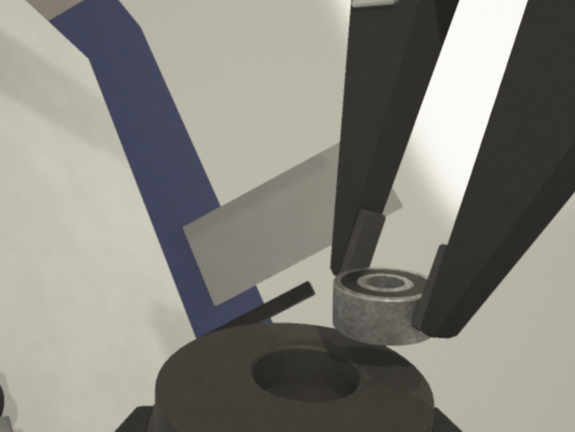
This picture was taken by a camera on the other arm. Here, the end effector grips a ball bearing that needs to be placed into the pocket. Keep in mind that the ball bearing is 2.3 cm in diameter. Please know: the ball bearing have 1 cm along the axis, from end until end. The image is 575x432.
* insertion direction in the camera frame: [-0.05, 0.98, 0.18]
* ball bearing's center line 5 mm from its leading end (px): [384, 302]
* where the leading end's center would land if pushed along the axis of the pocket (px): [380, 362]
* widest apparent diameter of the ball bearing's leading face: 104 px
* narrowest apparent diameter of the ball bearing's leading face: 40 px
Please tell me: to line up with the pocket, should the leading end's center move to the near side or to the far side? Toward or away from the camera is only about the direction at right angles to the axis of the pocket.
near side
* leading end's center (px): [383, 323]
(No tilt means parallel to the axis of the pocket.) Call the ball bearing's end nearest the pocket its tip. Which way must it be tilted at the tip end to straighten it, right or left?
left
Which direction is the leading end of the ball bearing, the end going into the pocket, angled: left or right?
right
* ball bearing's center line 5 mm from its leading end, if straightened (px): [385, 302]
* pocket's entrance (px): [306, 370]
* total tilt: 3 degrees
